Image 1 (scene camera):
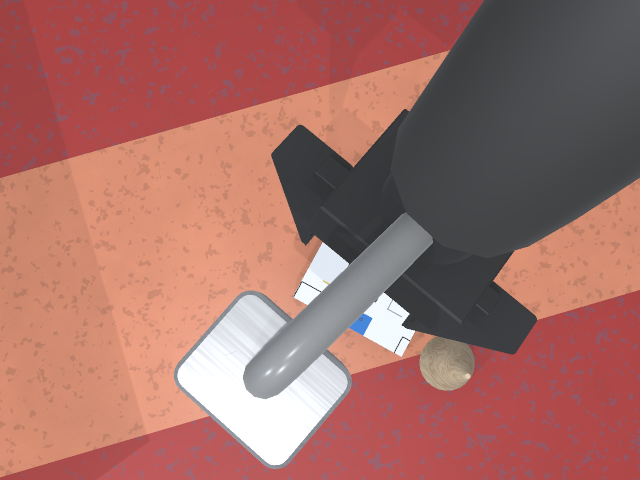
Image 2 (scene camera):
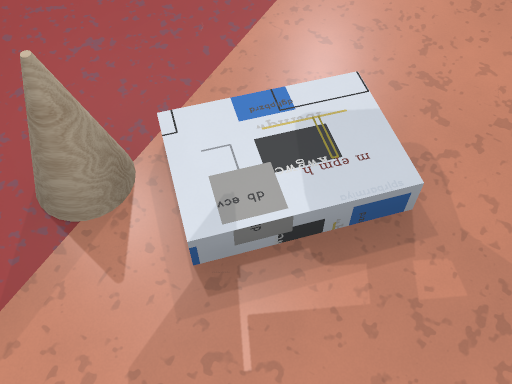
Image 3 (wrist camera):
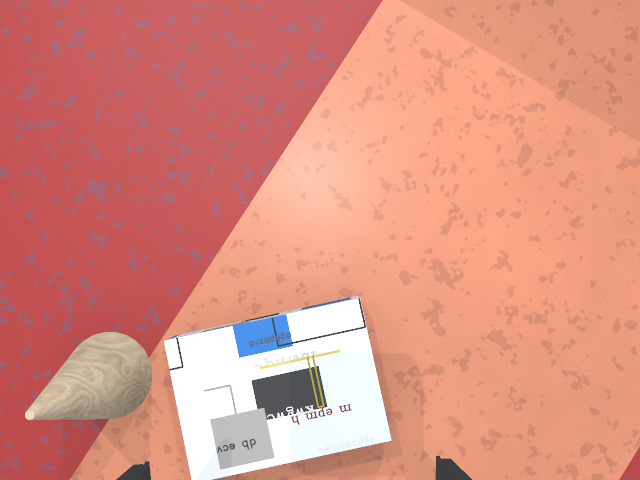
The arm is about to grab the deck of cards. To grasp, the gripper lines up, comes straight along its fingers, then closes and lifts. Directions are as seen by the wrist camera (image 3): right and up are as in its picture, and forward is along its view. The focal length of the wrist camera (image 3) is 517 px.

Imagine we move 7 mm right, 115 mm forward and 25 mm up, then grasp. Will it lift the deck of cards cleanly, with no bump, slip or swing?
No.

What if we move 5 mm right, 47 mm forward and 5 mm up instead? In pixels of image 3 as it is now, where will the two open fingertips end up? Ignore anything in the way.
(211, 402) and (418, 398)

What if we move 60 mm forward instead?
(205, 404) and (398, 400)

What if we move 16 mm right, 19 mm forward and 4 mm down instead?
(228, 464) and (476, 459)
